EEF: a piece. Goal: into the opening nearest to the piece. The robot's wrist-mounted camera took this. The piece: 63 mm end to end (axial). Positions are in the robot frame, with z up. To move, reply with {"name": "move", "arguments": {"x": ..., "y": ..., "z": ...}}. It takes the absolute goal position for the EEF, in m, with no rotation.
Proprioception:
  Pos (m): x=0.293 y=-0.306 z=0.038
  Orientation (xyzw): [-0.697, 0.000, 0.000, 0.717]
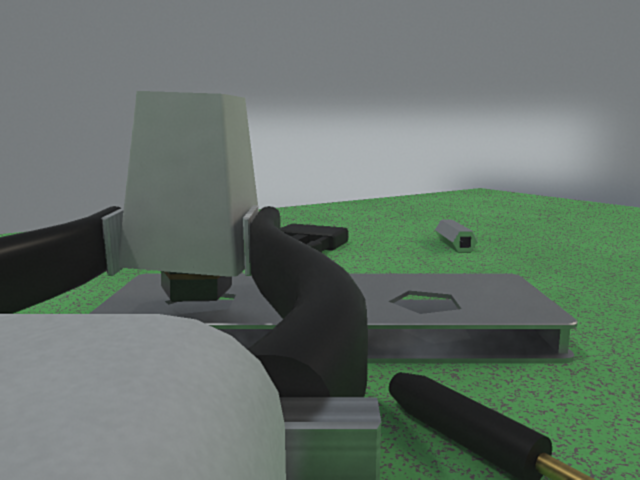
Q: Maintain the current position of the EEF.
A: {"name": "move", "arguments": {"x": 0.293, "y": -0.306, "z": 0.038}}
